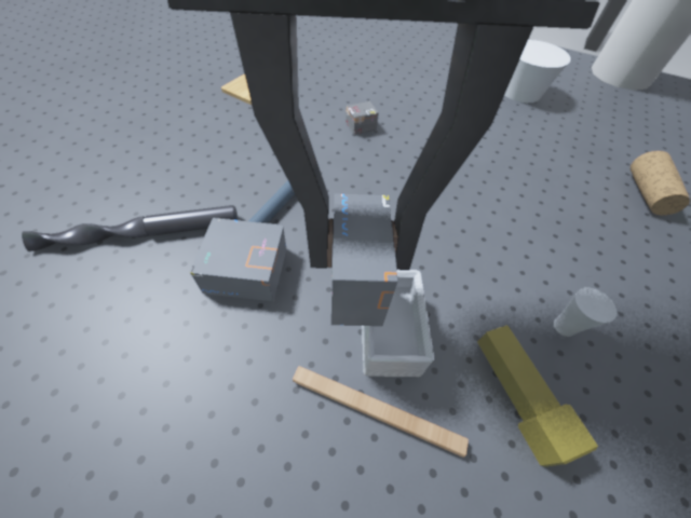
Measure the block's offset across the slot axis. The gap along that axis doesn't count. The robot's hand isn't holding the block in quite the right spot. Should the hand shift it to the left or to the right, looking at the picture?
It should shift it to the right.
